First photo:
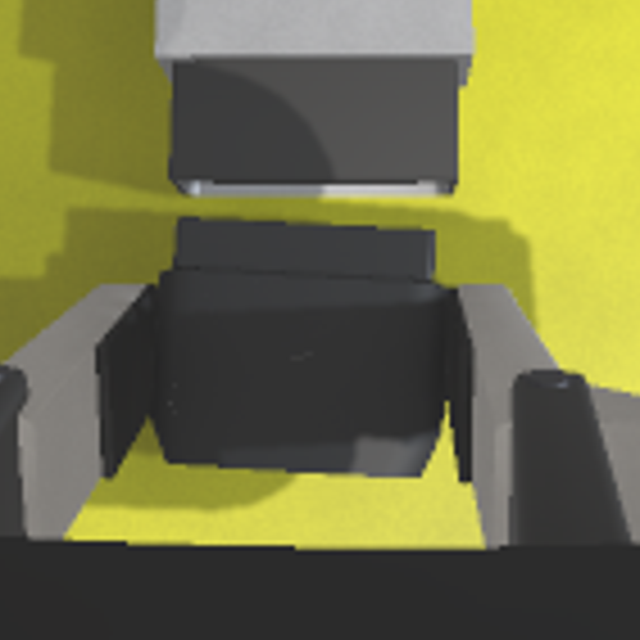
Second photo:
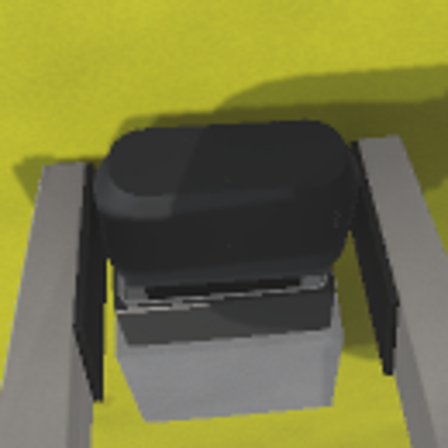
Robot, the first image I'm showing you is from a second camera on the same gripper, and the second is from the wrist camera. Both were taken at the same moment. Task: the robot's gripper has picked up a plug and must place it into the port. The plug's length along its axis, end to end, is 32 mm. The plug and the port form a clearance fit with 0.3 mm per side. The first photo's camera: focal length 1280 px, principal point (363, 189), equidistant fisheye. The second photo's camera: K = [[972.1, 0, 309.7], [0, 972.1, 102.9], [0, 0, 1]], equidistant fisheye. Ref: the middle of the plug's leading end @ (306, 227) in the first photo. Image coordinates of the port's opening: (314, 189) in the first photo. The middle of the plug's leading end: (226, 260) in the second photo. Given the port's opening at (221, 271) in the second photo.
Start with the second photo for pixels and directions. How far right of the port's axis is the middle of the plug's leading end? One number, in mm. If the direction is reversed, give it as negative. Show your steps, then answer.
Leading end at (226, 260), port at (221, 271)
Gap along the axis ≈ 5.3 mm
Pushed straight in, it lands at (227, 274)
Its miss has a component of 5.5 px right
Scale that way ≈ 5.95 px/mm
Offset = 5.5 / 5.95 = 0.9 mm
=> +0.9
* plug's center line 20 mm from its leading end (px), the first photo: (297, 380)
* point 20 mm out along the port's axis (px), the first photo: (313, 340)
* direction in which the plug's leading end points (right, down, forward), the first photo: [0.05, -0.98, 0.19]
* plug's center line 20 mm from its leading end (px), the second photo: (226, 200)
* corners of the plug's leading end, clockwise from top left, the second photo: (123, 244), (324, 232), (330, 275), (124, 288)
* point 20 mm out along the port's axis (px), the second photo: (215, 215)
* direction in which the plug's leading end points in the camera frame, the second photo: [-0.08, 0.58, 0.81]
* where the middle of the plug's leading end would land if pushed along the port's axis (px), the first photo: (307, 188)
